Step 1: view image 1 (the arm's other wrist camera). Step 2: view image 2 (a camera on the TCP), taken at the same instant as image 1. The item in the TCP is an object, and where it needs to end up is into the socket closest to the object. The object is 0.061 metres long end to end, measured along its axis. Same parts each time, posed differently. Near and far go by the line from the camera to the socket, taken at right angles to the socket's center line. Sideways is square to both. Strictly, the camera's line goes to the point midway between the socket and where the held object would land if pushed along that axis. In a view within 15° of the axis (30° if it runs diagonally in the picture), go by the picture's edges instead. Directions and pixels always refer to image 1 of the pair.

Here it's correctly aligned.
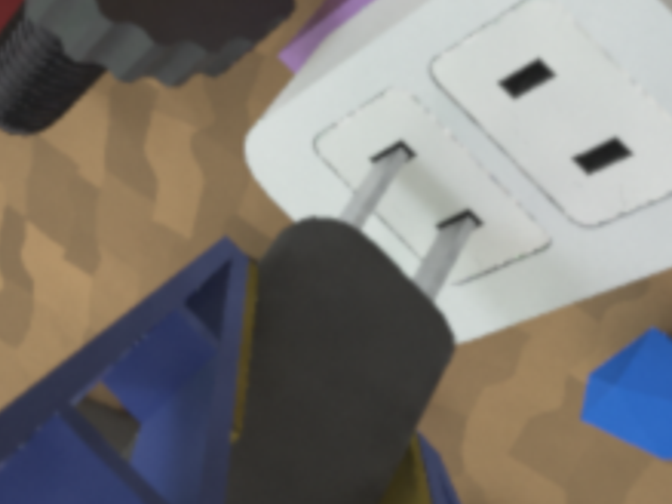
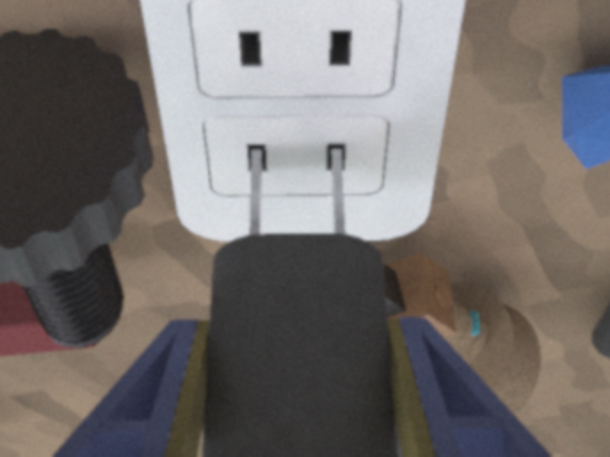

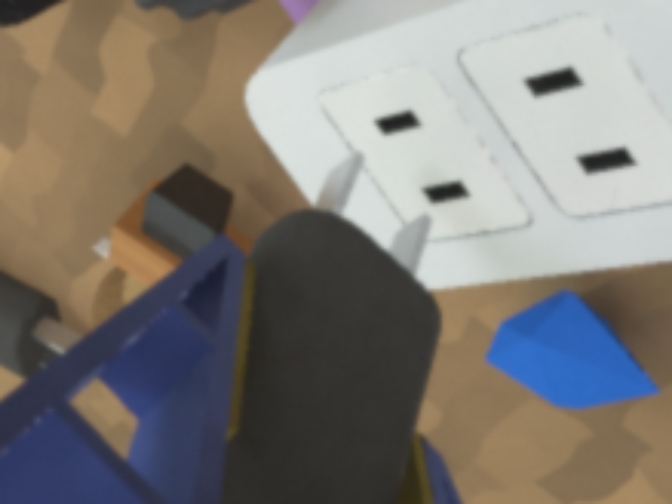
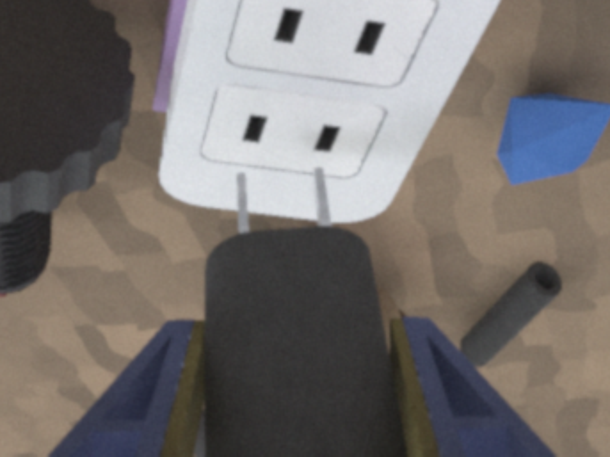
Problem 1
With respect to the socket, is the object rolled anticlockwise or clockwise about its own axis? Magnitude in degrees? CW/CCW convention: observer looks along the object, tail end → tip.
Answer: 13° anticlockwise

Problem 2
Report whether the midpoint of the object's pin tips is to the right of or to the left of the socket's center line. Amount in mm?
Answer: 1.9 mm left

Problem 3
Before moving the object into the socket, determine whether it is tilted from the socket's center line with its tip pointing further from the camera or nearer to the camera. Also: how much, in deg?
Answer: 11° further
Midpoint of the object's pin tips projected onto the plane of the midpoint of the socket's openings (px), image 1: (409, 151)

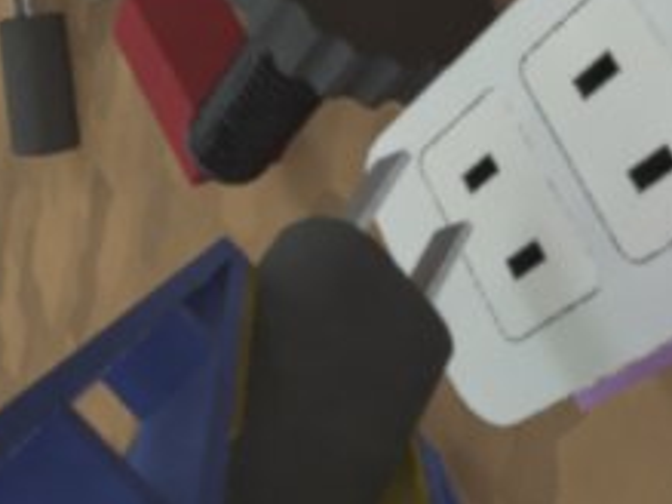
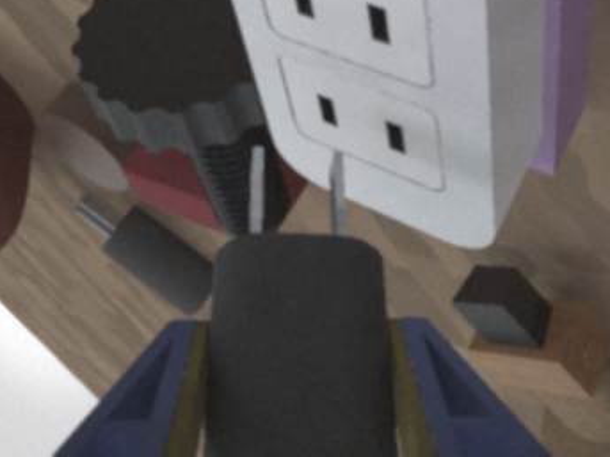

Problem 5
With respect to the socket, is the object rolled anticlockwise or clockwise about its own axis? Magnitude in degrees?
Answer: 15° clockwise

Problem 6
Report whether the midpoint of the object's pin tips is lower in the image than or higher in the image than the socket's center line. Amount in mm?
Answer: 6.1 mm higher

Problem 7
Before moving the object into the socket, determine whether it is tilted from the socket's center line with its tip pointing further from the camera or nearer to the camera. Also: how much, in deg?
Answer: 7° further
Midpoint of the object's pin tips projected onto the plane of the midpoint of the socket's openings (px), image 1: (481, 174)
